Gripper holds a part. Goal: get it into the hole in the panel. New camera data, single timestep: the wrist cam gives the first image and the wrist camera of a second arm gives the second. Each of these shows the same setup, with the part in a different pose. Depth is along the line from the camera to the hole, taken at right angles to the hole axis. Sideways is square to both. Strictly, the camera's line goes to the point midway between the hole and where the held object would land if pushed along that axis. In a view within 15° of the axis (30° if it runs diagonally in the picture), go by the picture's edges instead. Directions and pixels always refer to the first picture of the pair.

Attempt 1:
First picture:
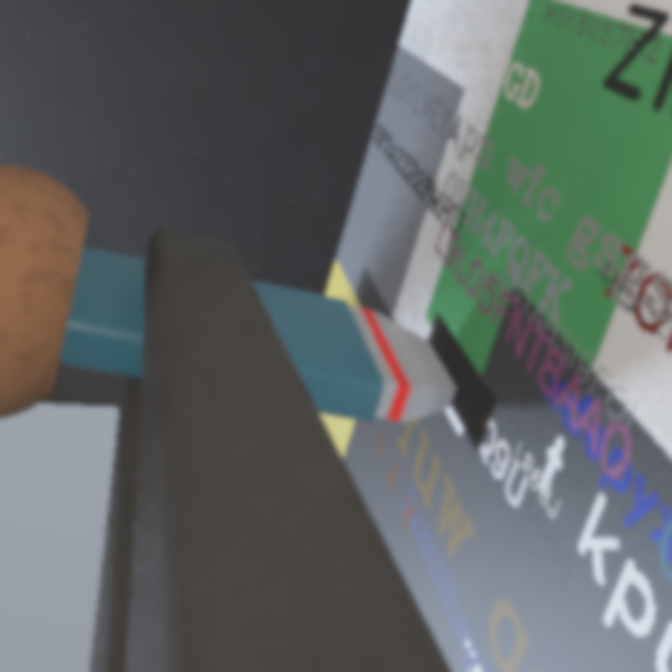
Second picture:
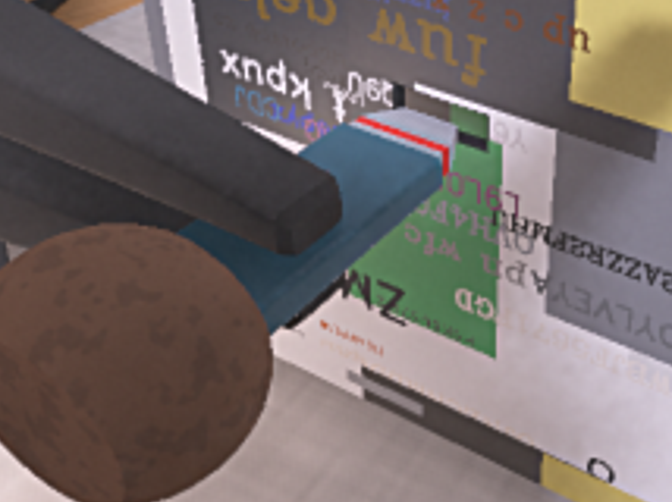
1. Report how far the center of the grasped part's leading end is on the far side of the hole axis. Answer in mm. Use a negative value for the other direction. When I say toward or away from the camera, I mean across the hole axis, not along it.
0.0

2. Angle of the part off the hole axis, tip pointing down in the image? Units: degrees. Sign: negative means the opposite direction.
0

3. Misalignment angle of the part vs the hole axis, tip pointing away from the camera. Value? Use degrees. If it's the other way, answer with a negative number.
0

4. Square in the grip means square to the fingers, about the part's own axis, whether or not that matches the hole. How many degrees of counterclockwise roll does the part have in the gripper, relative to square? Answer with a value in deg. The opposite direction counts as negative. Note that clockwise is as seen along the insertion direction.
0
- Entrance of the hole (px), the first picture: (455, 376)

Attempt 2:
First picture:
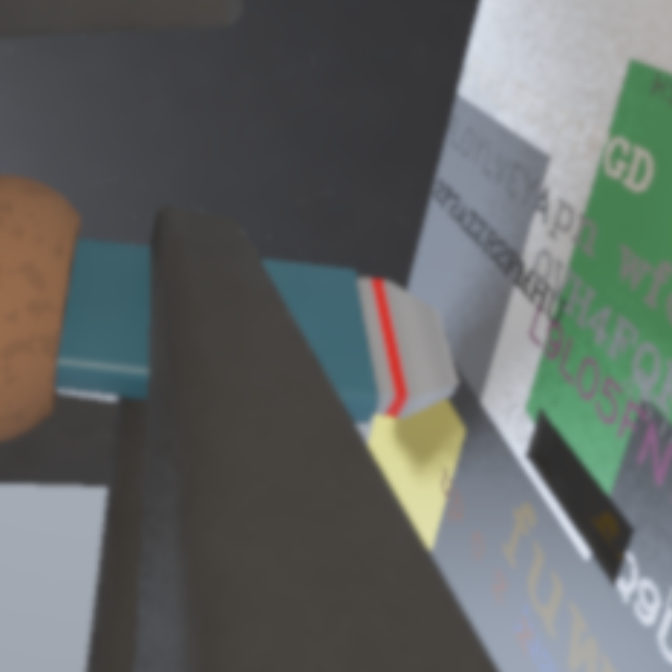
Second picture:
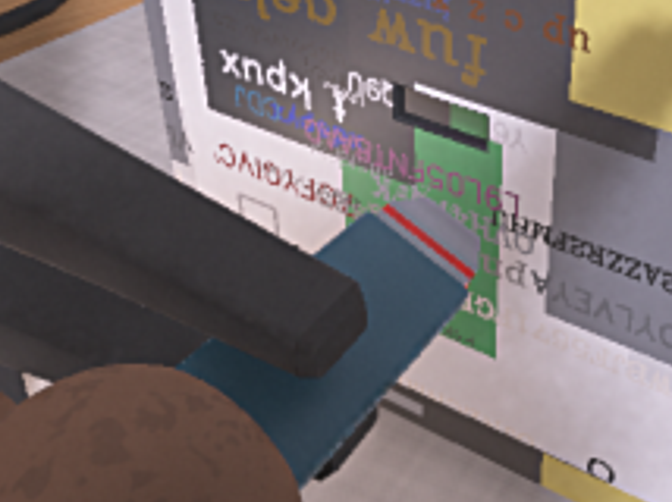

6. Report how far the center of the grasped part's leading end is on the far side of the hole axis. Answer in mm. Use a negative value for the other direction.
3.6

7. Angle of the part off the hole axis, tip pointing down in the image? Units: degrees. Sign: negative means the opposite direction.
-1

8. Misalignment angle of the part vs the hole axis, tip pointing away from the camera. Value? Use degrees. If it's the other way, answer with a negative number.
-3

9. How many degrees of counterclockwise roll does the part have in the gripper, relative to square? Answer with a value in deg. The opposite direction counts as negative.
-24
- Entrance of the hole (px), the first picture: (573, 488)

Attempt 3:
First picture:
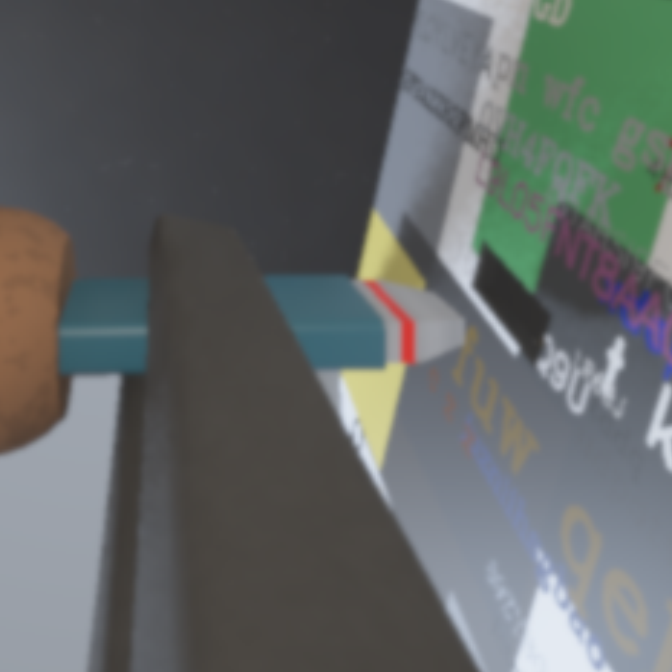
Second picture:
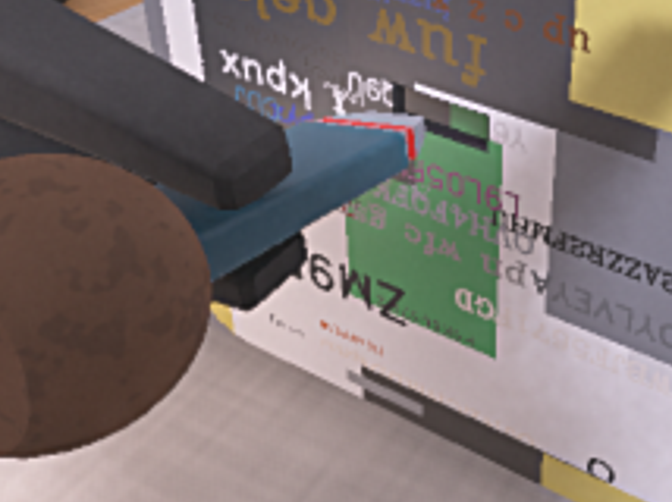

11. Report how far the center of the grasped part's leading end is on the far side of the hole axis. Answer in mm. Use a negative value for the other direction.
-0.7

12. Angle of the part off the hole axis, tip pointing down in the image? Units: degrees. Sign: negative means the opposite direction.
-8

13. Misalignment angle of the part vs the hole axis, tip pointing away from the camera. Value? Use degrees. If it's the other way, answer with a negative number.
-4

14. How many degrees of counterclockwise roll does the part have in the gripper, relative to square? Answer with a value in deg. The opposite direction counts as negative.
12
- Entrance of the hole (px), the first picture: (507, 298)

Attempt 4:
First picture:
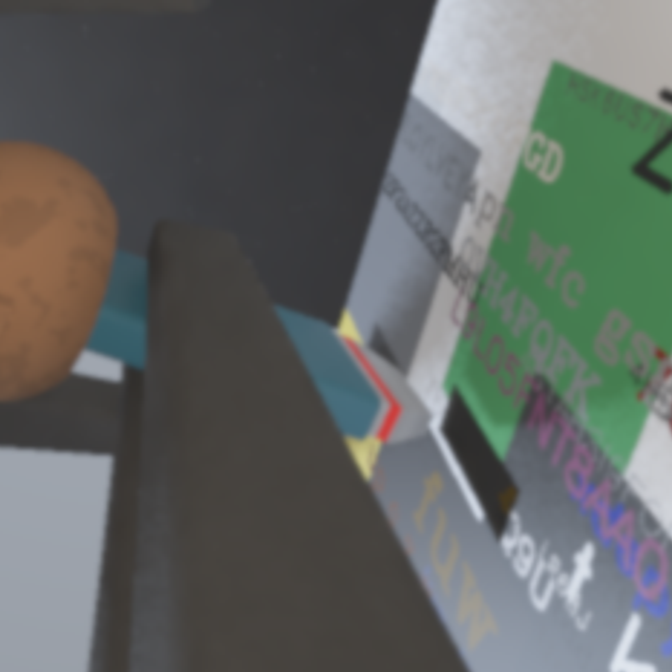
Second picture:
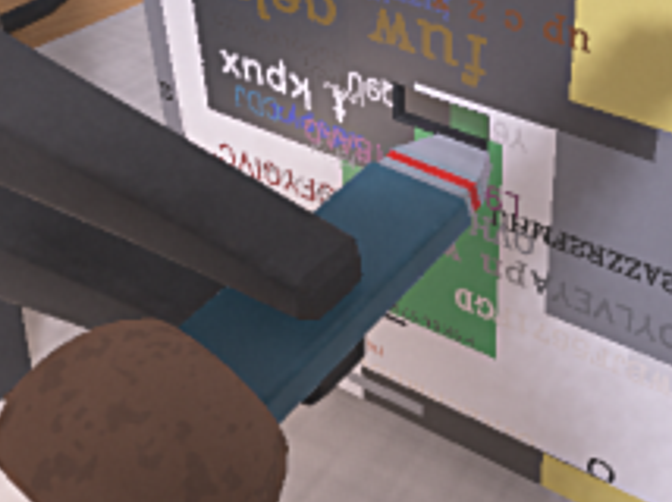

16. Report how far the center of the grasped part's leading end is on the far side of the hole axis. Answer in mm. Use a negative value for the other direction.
5.7

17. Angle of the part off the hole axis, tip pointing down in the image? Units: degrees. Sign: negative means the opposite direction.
6

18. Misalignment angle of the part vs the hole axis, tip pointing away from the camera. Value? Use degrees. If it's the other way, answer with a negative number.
11

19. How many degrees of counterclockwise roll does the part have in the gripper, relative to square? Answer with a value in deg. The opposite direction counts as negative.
4
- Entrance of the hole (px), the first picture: (475, 456)
